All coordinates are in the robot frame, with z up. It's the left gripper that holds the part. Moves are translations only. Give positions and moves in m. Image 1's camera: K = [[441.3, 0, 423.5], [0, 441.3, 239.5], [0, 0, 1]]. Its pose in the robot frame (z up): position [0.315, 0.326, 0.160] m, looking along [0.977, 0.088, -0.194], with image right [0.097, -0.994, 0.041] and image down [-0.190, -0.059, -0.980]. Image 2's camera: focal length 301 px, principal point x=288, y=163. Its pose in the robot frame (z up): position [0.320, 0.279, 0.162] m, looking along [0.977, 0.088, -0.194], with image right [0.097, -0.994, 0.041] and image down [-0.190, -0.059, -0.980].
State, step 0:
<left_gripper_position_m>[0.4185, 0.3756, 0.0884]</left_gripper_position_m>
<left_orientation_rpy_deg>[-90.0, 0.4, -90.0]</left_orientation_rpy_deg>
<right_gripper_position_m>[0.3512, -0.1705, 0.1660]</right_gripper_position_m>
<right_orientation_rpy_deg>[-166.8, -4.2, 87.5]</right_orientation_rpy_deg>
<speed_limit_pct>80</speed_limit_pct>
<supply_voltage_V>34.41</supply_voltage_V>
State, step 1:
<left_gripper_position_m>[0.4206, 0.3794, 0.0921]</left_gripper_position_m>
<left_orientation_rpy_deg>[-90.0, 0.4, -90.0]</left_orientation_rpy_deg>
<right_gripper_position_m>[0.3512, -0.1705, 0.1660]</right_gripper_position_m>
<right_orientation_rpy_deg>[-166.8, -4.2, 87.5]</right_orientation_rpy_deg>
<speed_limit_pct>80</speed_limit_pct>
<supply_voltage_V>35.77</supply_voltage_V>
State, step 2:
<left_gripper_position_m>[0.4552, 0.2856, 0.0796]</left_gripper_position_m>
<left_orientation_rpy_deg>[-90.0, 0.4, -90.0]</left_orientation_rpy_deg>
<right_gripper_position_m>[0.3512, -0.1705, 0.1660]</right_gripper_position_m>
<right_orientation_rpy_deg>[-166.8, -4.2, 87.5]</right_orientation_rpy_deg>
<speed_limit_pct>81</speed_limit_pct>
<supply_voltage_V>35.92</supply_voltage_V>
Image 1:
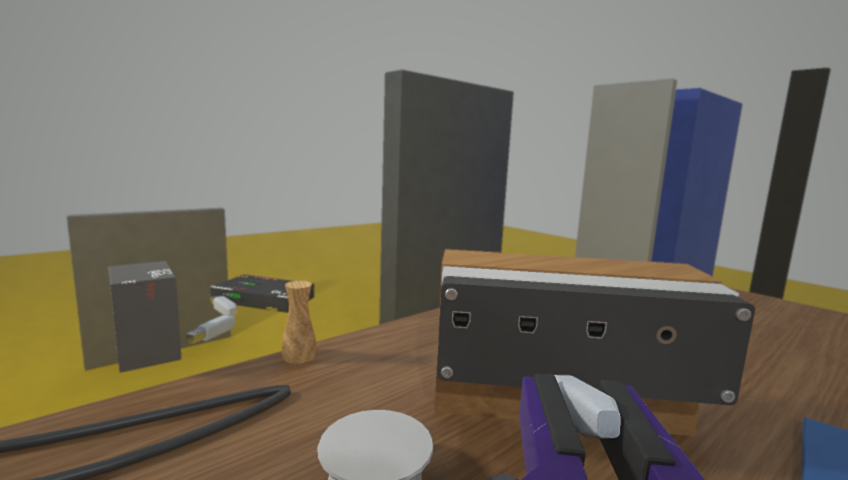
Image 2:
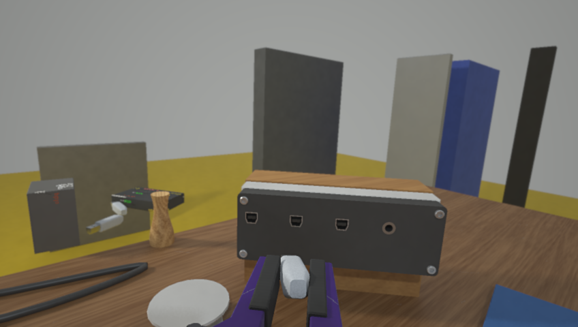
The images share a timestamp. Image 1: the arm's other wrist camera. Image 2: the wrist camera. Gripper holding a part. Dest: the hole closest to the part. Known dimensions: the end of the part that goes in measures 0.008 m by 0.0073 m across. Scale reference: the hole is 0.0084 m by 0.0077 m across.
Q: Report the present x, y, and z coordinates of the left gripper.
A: [0.4552, 0.2856, 0.0796]
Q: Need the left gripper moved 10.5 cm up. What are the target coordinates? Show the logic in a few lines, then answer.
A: Now at [0.4552, 0.2856, 0.0796]
Move by [0.0000, 0.0000, 0.1050]
x: 0.4552 + 0.0000 = 0.4552
y: 0.2856 + 0.0000 = 0.2856
z: 0.0796 + 0.1050 = 0.1846
So: [0.4552, 0.2856, 0.1846]
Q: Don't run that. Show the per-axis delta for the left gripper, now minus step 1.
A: [0.0346, -0.0938, -0.0125]
